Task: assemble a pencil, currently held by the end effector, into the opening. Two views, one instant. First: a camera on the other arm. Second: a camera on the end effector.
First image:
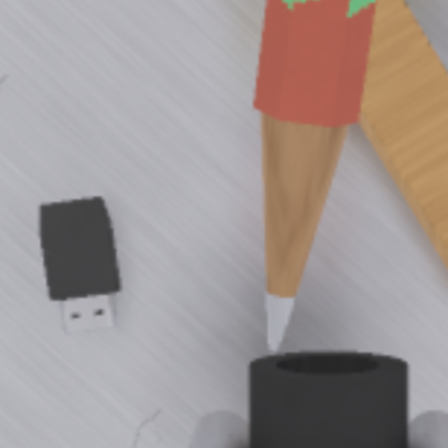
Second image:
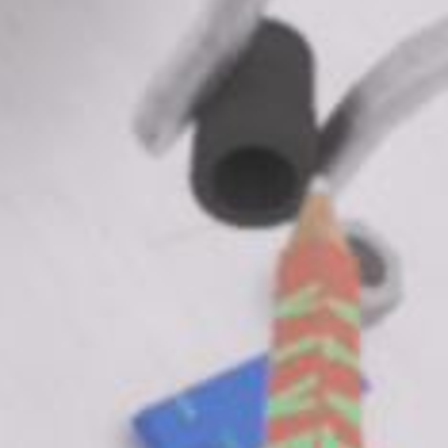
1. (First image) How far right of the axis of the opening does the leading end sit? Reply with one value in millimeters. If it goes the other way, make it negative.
-5.1
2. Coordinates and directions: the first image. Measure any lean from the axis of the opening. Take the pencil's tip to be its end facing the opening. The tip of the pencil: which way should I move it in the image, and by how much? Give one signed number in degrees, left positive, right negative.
-8°
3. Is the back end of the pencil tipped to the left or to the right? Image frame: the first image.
right
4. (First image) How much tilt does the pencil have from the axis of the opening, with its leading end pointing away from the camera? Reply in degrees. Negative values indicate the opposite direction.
9
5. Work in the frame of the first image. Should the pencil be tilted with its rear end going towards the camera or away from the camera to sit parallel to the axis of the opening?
away
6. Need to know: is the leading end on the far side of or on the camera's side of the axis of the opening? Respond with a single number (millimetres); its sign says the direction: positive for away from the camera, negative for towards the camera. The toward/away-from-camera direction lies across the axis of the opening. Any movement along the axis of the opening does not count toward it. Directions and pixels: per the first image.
-5.8
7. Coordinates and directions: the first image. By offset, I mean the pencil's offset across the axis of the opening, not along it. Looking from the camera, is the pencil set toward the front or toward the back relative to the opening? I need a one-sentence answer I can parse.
It is set toward the front.
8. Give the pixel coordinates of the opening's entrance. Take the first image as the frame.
(328, 364)
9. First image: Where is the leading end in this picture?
(273, 349)
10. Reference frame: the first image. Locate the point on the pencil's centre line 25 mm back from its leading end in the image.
(311, 75)
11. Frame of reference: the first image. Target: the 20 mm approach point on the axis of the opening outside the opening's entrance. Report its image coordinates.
(328, 151)
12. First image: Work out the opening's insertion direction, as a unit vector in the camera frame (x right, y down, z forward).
[0.00, 0.98, 0.20]
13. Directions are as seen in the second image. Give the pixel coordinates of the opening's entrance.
(253, 180)
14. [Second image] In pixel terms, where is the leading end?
(318, 178)
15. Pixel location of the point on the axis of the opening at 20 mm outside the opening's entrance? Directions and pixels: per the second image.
(250, 298)
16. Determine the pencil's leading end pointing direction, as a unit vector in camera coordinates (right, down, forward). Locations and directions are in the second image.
[0.00, -0.37, 0.93]
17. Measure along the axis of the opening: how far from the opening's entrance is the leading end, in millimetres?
2.5 mm
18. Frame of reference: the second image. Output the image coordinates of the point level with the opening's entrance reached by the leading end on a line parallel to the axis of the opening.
(318, 165)
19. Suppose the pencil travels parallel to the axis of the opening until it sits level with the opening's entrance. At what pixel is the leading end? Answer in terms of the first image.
(273, 376)
